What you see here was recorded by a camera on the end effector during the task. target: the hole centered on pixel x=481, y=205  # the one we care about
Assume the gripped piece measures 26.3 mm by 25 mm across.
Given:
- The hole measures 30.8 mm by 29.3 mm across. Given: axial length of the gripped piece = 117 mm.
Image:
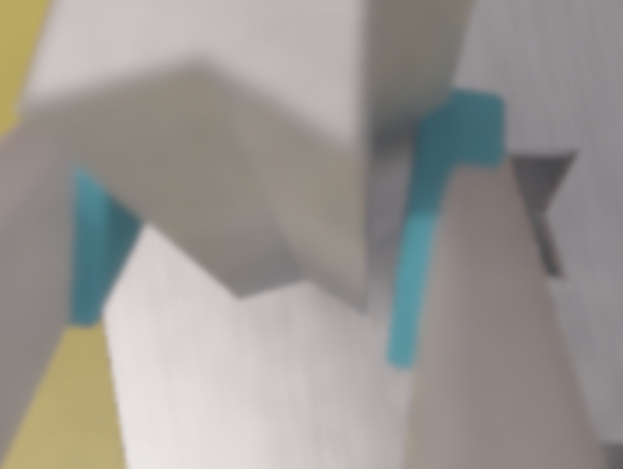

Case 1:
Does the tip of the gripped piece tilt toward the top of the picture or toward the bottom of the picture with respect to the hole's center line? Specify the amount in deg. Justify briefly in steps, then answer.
Tip at (316, 222)
50 mm back along its center line: (297, 153)
If it were straight, that would be at (297, 153)
The difference has a component of 0.0 px toward the bottom of the picture
At about 10.45 px/mm, that's 0.0 / 10.45 = 0.0 mm
Its back end leans asin(0.0 / 50) = 0° that way
=> 0°
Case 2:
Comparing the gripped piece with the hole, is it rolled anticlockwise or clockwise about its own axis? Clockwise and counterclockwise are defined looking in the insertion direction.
Clockwise
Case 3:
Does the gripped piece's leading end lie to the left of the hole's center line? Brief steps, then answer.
Tip at (316, 222), hole at (481, 205)
Gap along the axis ≈ 27.5 mm
Pushed straight in, it lands at (323, 246)
Its miss has a component of 158.0 px to the left
Scale that way ≈ 6.72 px/mm
Offset = 158.0 / 6.72 = 23.5 mm
=> Yes
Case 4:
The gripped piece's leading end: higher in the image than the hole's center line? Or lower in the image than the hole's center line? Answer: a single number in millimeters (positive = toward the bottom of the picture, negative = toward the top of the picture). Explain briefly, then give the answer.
Tip at (316, 222), hole at (481, 205)
Gap along the axis ≈ 27.5 mm
Pushed straight in, it lands at (323, 246)
Its miss has a component of 42.9 px toward the bottom of the picture
Scale that way ≈ 6.68 px/mm
Offset = 42.9 / 6.68 = 6.4 mm
=> 6.4
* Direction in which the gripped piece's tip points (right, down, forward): [-0.10, 0.23, 0.97]
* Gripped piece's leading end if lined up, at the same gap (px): (498, 176)
